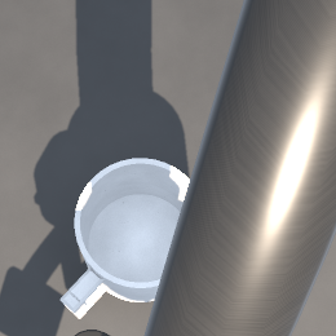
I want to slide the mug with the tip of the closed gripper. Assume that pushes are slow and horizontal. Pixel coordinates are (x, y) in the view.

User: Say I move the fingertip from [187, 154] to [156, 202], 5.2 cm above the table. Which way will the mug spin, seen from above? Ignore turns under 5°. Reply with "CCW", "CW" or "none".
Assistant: none
